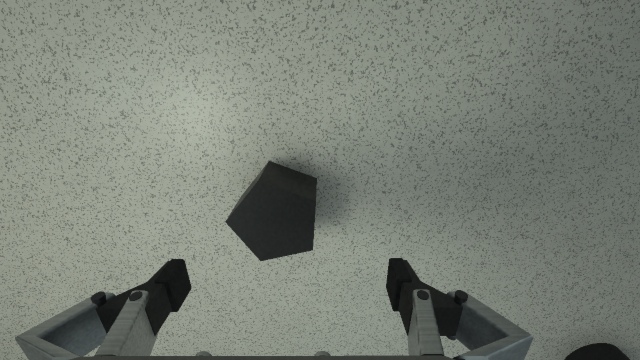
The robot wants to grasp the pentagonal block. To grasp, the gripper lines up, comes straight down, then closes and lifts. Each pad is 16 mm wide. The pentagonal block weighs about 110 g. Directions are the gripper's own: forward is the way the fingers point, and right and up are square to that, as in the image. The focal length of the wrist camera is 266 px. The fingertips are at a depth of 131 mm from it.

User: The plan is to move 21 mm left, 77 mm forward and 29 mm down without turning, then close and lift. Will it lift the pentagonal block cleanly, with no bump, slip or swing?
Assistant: Yes.
